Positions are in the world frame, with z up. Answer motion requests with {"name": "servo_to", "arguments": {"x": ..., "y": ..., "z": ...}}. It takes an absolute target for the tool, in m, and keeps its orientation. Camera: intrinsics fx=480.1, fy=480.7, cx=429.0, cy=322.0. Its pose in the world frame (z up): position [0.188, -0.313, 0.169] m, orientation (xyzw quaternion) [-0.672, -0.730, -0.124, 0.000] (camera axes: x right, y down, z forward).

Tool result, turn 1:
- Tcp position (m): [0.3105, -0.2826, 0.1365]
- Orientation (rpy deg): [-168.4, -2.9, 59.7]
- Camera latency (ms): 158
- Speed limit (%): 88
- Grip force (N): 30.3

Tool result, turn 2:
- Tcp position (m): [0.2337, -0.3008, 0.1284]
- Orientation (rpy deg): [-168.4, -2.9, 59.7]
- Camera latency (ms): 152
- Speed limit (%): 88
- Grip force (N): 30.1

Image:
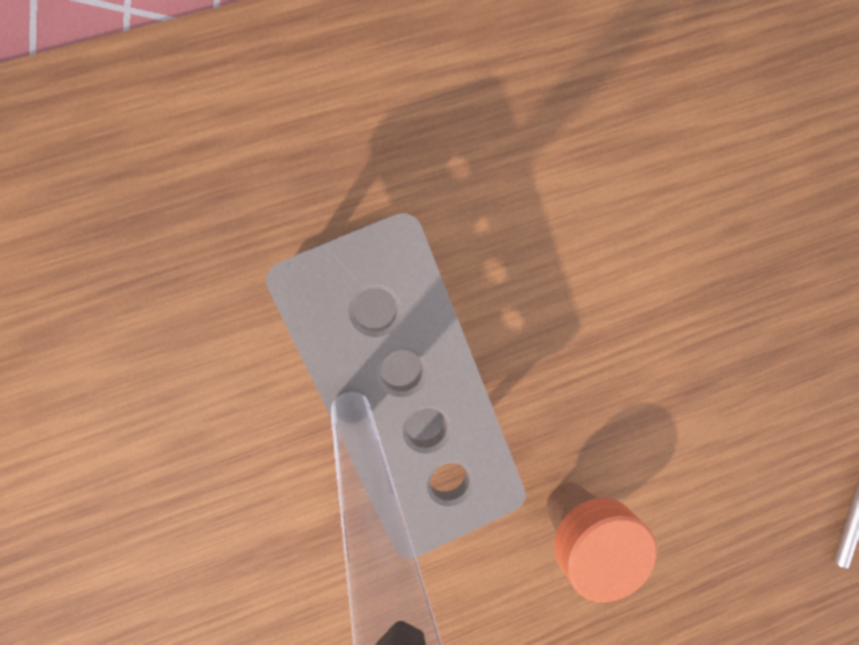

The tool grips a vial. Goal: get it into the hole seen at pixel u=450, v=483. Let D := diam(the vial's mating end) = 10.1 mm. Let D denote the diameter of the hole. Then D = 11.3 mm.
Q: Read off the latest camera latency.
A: 152 ms

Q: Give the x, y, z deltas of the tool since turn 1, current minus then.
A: [-0.0768, -0.0182, -0.0081]

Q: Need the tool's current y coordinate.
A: -0.3008

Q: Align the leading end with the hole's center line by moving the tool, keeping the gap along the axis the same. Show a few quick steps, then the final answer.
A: Now at [0.2337, -0.3008, 0.1284]
Move by [0.0211, 0.0290, 0.0000]
x: 0.2337 + 0.0211 = 0.2548
y: -0.3008 + 0.0290 = -0.2718
z: 0.1284 + 0.0000 = 0.1284
Answer: {"name": "servo_to", "arguments": {"x": 0.2548, "y": -0.2718, "z": 0.1284}}
